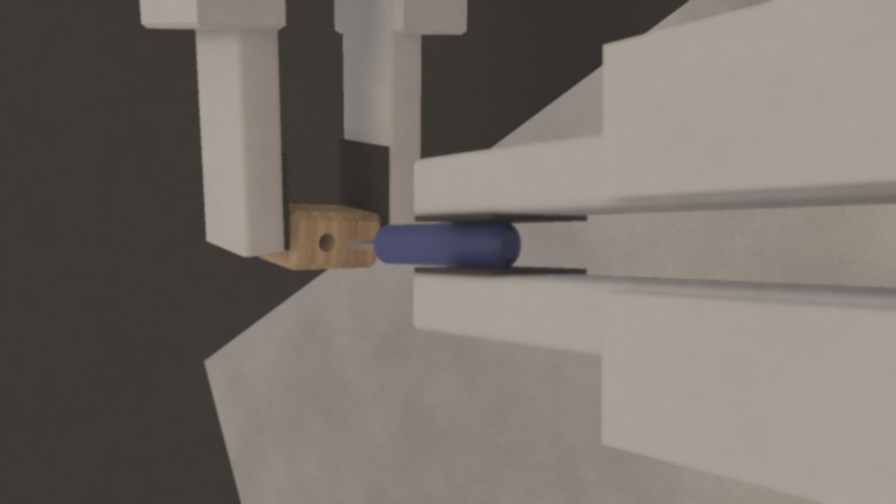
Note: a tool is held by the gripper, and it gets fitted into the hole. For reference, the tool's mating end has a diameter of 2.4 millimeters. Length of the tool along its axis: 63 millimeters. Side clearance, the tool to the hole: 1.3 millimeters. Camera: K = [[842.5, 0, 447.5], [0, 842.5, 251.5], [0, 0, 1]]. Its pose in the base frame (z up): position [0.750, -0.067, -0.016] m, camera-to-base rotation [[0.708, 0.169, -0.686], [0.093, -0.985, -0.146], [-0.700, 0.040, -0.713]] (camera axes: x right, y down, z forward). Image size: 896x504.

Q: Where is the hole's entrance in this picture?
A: (327, 242)
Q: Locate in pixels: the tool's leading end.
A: (344, 244)
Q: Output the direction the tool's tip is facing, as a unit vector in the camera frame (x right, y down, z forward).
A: [-0.59, -0.01, 0.81]
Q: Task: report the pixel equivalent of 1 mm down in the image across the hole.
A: 3.9
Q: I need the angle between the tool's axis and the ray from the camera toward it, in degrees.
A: 29°
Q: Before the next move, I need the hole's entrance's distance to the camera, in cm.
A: 21.9 cm
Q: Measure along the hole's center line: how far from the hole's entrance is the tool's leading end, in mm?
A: 10.0 mm
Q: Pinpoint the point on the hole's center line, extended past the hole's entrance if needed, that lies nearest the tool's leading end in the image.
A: (348, 249)
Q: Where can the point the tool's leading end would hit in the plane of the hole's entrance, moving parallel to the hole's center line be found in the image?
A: (323, 237)
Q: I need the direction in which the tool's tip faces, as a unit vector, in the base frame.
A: [-0.97, -0.16, -0.17]
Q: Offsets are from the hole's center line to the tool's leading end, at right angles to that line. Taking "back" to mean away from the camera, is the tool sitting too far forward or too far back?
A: too far forward
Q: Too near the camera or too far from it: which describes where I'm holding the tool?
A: Too near the camera.
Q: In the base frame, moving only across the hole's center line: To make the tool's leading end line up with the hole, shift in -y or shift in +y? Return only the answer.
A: -y
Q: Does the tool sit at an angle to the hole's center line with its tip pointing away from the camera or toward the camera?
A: Away
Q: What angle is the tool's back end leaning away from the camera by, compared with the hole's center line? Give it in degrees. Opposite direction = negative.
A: -7
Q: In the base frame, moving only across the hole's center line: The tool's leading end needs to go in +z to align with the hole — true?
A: No
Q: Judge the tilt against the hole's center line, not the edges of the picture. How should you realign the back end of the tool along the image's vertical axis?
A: Tilt it down
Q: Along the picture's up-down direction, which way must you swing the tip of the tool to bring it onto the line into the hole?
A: Upward
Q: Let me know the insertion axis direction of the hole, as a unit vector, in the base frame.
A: [-1.00, 0.00, -0.09]
